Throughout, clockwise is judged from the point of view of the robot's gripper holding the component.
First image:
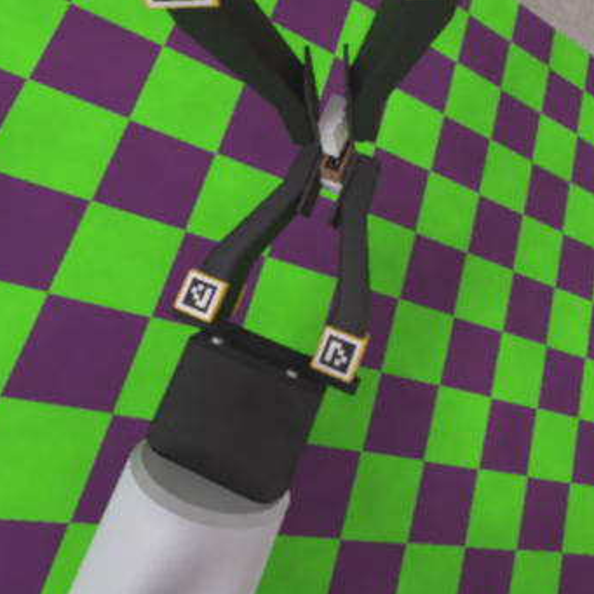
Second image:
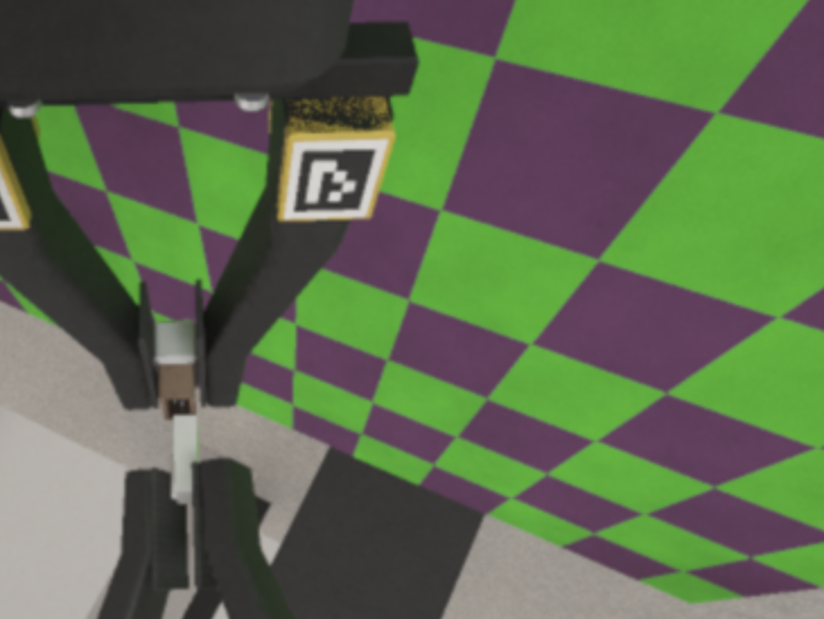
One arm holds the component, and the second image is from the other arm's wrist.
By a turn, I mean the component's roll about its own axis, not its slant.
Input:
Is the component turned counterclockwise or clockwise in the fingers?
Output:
Clockwise

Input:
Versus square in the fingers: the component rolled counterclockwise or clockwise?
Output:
Clockwise

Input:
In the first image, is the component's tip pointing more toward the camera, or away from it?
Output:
Away
